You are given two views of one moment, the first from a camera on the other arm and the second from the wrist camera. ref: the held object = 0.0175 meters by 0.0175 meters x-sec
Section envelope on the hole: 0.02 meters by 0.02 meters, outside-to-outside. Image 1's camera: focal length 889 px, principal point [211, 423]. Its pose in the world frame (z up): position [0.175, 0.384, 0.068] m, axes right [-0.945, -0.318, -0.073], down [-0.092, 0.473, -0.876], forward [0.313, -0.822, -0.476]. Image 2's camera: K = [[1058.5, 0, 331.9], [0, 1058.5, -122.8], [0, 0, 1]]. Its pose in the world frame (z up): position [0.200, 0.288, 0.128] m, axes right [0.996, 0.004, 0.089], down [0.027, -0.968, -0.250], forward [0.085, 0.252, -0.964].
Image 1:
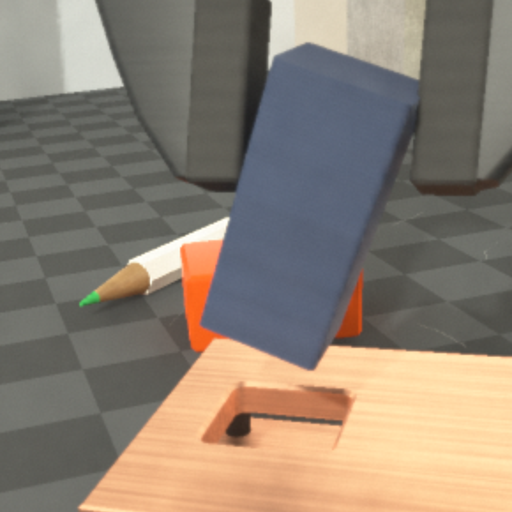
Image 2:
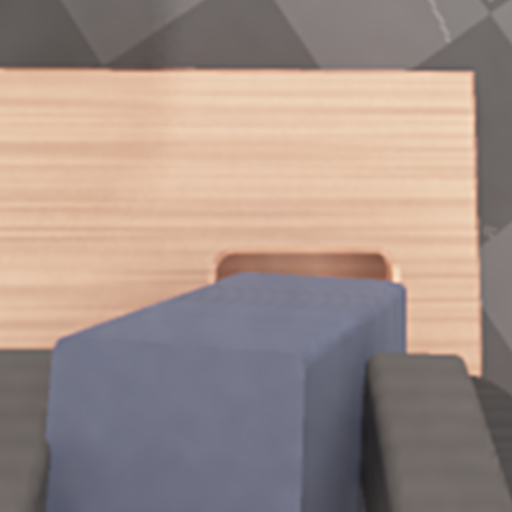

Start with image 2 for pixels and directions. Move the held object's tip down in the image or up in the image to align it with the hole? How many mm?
0 mm

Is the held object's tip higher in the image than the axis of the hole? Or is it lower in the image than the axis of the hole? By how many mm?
0 mm

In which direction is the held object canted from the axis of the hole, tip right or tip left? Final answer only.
Right

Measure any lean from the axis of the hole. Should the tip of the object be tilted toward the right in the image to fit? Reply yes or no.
no

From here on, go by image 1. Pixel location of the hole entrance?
[278, 414]

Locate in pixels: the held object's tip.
[272, 325]

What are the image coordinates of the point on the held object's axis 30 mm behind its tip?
[338, 124]

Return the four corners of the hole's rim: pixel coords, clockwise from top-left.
[235, 381], [354, 391], [328, 453], [196, 439]

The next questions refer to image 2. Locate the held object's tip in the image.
[316, 373]

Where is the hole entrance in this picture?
[304, 349]

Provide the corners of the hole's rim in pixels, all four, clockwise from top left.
[215, 253], [393, 252], [395, 448], [209, 452]

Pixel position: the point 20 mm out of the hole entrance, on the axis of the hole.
[318, 388]

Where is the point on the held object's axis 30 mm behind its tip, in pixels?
[205, 462]

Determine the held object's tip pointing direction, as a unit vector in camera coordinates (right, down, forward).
[0.24, 0.23, 0.94]

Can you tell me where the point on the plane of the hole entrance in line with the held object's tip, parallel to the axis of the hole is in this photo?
[306, 346]

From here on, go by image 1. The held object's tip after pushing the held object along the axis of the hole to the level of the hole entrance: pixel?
[276, 415]

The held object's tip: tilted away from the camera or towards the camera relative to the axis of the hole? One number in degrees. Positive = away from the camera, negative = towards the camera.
5

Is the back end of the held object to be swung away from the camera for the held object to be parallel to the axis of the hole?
Yes
